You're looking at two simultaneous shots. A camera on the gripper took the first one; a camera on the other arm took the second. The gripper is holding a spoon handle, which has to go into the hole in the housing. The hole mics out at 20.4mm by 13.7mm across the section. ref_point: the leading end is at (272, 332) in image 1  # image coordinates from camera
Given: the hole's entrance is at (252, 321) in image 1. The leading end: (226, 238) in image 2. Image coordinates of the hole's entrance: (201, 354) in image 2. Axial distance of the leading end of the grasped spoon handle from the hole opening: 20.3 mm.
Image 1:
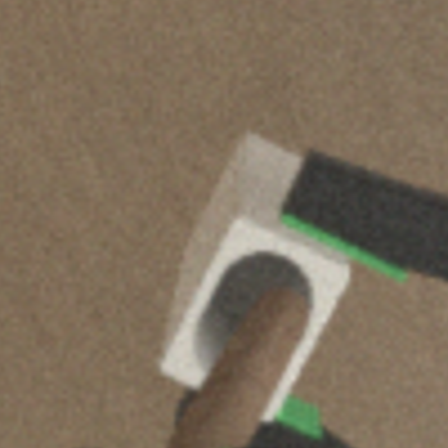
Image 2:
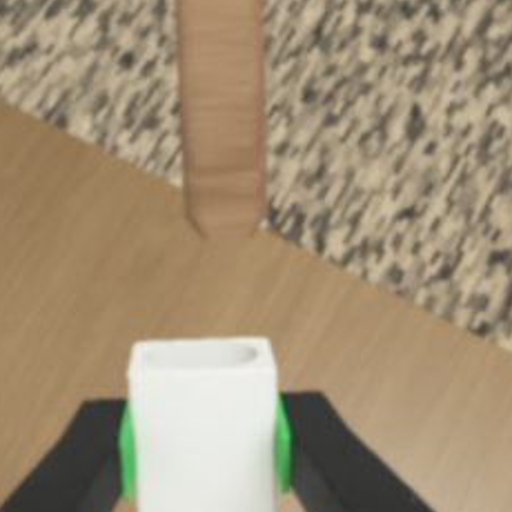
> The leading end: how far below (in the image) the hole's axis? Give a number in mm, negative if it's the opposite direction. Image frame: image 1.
-4.2

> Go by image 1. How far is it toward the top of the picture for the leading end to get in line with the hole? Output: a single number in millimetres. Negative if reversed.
-4.2

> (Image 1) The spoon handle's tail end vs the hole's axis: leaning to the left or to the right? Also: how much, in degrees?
left, 7.0°

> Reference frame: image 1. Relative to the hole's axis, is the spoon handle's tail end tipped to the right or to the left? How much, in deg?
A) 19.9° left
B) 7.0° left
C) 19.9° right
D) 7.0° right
B

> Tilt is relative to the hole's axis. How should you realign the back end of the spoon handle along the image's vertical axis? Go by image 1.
Tilt it down

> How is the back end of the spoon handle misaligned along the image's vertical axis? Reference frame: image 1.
Tilted up
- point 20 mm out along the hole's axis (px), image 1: (250, 363)
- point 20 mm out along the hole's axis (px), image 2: (196, 240)
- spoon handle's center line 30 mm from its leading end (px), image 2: (220, 44)
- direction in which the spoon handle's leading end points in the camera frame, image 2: [0.04, 0.97, 0.24]
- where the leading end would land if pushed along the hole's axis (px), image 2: (229, 354)
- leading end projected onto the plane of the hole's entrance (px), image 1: (272, 292)

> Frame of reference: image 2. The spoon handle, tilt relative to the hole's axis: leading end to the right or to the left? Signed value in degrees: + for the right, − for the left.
0.3
